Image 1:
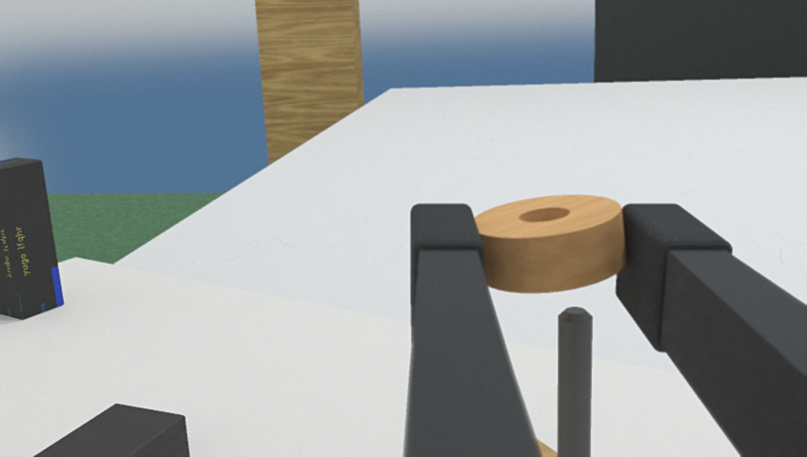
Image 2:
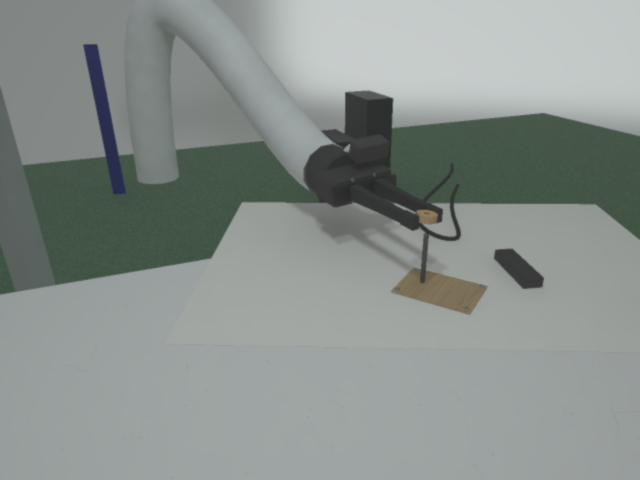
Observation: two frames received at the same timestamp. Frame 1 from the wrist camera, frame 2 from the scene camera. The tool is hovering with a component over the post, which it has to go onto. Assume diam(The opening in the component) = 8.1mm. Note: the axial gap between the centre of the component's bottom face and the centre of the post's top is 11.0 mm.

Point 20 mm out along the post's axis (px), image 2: (427, 217)
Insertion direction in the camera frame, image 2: [0.01, 0.90, 0.43]

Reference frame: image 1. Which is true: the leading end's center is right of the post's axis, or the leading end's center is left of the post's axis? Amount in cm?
Left, 0.41 cm

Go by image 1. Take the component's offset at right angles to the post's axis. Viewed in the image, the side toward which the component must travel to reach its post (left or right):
Right
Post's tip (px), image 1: (575, 310)

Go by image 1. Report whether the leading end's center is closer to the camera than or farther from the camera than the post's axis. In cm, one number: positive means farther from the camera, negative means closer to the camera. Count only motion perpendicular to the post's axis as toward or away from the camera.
-1.01

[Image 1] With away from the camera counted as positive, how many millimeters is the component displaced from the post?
-10.1 mm
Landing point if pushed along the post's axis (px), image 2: (425, 229)

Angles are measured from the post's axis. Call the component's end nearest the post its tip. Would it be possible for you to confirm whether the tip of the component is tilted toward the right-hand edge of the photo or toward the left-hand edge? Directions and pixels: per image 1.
It is tilted toward the right-hand edge.
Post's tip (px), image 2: (426, 233)
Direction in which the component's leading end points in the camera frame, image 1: [0.16, 0.95, 0.26]
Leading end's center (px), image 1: (550, 267)
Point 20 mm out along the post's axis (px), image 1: (576, 198)
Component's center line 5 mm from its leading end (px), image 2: (426, 216)
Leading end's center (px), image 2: (425, 220)
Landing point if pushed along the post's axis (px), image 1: (550, 331)
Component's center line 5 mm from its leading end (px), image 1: (547, 237)
